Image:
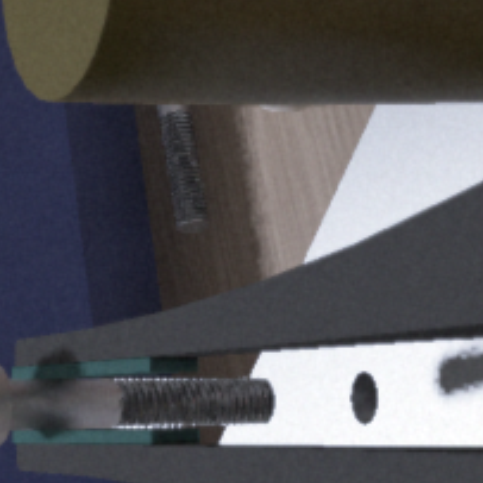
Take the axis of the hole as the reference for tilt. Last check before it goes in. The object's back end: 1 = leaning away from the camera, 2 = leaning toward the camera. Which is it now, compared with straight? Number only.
2
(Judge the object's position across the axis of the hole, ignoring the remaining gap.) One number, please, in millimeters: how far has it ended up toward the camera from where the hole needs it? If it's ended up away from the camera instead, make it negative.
+1.3 mm
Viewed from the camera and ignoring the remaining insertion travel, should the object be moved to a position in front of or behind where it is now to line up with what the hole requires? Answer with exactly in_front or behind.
behind
